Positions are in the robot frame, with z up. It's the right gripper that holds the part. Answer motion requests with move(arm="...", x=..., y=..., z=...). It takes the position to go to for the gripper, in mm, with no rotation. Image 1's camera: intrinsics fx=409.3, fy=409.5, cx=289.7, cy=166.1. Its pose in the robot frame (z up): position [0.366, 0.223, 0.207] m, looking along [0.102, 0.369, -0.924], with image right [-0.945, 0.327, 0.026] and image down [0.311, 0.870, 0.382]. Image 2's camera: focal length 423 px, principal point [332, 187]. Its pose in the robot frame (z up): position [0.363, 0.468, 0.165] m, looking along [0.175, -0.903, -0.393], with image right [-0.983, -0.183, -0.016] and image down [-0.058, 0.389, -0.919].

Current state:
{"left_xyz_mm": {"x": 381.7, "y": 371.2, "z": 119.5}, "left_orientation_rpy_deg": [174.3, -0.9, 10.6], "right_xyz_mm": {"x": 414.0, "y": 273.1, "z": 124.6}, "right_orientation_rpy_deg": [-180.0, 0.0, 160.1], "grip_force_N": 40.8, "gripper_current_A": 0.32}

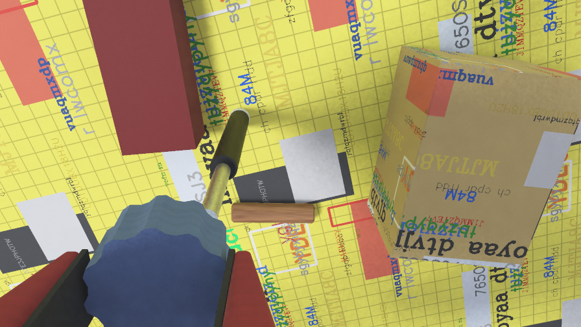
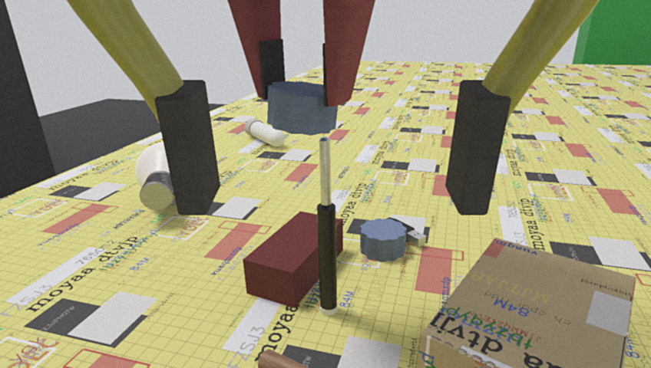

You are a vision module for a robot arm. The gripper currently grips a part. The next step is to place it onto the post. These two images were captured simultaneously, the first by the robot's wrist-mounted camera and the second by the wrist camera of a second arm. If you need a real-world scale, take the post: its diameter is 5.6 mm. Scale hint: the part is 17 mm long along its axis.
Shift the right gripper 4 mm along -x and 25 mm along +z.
move(arm="right", x=410.0, y=273.1, z=149.6)
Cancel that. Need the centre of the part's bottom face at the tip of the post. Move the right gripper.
move(arm="right", x=403.2, y=270.8, z=117.9)
